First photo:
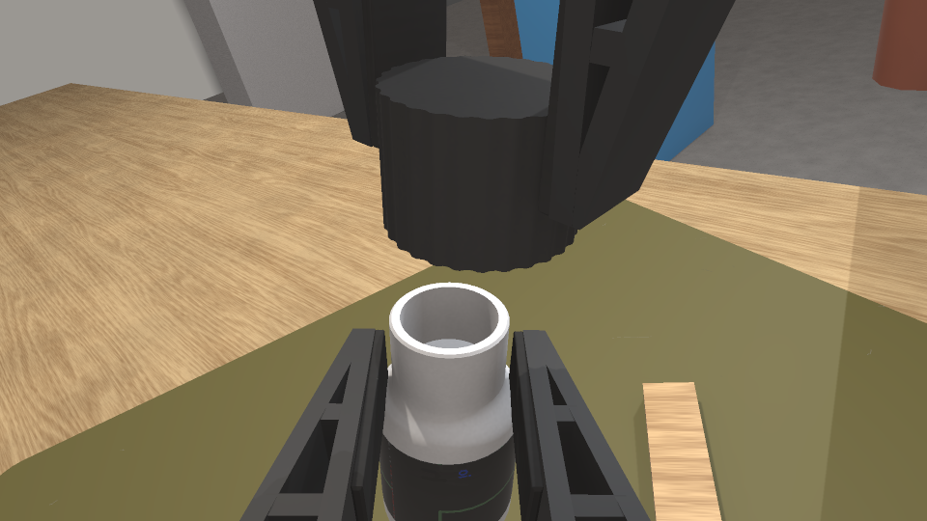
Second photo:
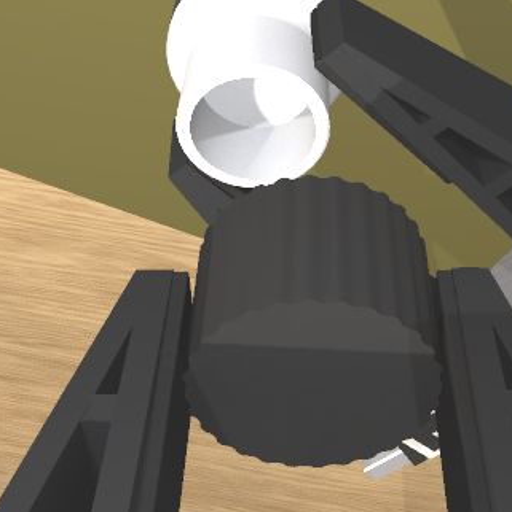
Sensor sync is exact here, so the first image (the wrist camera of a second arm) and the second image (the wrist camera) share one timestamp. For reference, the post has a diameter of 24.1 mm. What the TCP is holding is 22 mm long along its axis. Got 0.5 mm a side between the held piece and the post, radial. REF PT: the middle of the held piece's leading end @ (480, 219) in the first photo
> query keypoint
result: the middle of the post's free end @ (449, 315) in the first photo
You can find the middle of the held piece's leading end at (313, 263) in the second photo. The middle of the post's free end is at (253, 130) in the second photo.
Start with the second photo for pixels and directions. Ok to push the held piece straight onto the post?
No. Shift the held piece 9.6 mm left and 2.7 mm closer to the camera. Then slide it straight on.
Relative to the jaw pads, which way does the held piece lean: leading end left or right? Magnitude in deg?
0°
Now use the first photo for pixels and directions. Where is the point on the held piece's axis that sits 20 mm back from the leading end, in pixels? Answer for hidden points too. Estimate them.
(485, 96)
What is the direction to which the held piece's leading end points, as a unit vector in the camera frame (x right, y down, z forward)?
[-0.02, 0.84, 0.55]
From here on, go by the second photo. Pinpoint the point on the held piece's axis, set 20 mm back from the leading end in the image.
(313, 378)
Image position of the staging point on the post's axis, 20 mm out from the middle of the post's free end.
(246, 213)
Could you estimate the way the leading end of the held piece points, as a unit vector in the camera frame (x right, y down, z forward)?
[-0.03, -0.62, 0.78]
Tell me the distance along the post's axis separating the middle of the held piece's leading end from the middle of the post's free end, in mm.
26.7 mm
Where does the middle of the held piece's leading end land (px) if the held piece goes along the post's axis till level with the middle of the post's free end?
(313, 147)
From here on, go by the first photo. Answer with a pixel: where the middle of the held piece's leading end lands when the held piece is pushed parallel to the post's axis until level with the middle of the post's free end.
(474, 344)
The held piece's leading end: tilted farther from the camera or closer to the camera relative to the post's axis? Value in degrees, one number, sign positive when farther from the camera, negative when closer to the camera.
0
